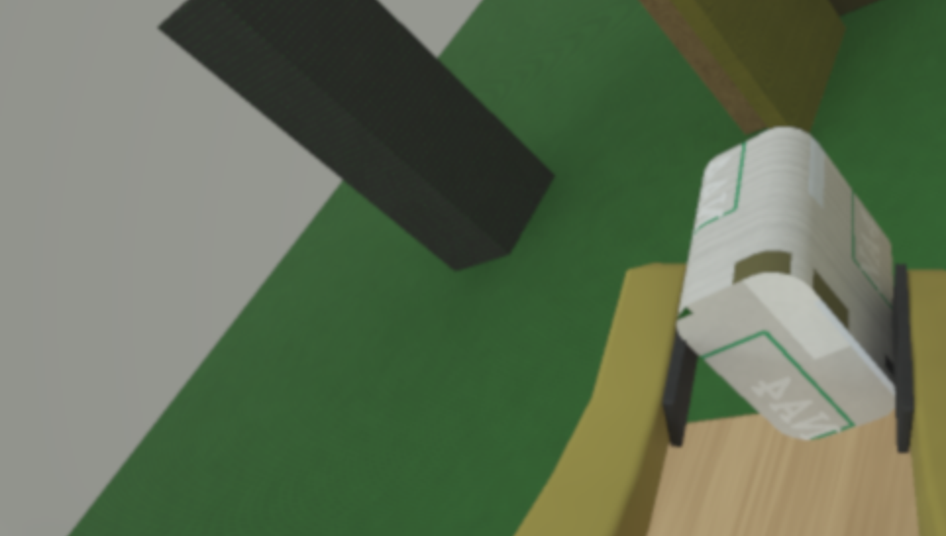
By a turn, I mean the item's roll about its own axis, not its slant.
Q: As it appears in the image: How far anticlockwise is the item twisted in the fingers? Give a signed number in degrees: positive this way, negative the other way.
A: 31
